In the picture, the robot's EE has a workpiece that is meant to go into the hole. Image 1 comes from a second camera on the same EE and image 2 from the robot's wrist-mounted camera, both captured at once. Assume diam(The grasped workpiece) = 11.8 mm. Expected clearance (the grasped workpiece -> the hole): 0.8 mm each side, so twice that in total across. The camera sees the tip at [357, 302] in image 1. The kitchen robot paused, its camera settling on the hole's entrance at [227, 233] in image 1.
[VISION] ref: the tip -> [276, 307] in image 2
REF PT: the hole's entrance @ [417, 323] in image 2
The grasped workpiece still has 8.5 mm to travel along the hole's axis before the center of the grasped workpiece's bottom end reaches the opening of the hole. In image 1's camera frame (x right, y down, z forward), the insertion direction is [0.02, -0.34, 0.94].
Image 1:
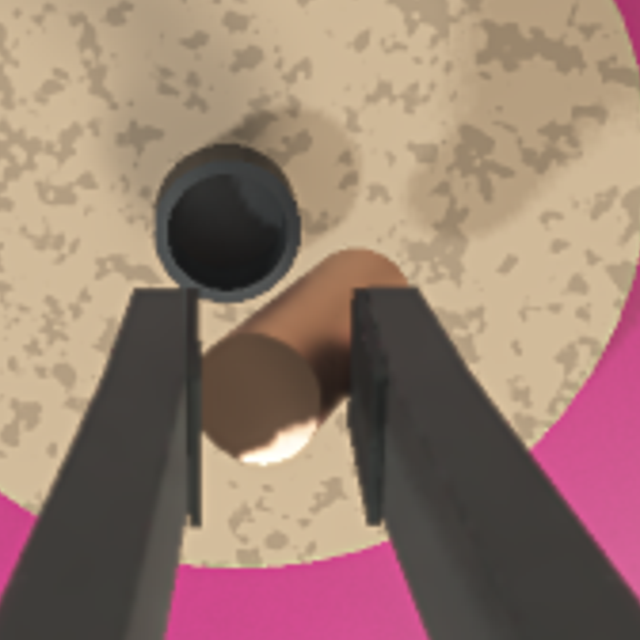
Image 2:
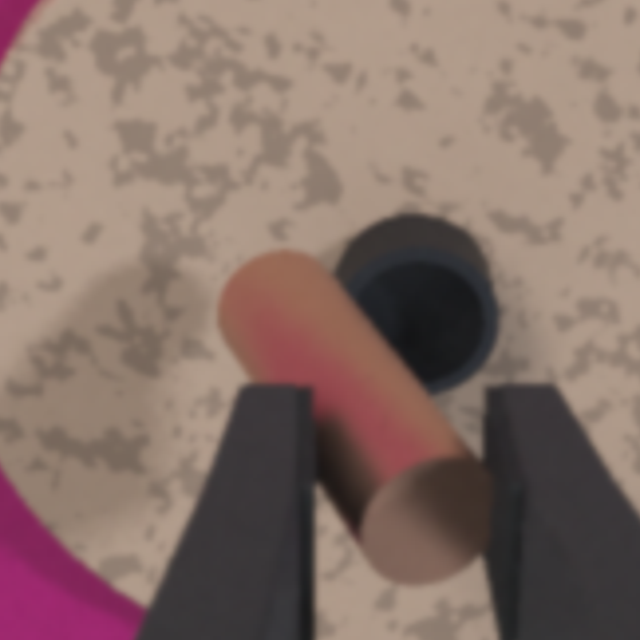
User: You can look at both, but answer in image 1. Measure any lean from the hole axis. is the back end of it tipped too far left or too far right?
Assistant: left
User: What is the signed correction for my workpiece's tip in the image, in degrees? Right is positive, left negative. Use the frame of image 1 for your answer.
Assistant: -17°
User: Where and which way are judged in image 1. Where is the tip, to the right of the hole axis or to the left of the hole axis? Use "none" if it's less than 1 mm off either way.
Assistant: right
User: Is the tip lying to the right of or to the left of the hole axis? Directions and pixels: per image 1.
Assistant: right
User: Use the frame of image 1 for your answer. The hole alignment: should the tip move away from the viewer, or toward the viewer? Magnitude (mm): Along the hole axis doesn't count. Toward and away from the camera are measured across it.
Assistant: toward, 8.5 mm
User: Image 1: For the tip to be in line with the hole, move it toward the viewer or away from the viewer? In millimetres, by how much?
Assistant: toward, 8.5 mm
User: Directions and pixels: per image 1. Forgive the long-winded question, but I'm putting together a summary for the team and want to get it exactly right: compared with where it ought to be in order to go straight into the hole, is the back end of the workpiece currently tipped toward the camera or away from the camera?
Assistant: Toward
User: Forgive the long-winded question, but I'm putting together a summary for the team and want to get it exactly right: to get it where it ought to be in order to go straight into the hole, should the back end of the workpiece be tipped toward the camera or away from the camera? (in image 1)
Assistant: Away
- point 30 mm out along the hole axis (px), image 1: [234, 309]
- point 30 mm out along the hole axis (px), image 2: [436, 469]
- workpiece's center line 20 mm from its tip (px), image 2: [350, 408]
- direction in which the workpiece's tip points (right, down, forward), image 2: [-0.30, -0.52, 0.80]
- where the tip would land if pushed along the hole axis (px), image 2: [277, 272]
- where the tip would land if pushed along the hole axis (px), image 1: [350, 281]
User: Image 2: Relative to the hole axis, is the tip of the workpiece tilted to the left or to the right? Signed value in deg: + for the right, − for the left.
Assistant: -18
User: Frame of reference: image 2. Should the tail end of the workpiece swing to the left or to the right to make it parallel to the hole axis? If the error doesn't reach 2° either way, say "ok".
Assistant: left
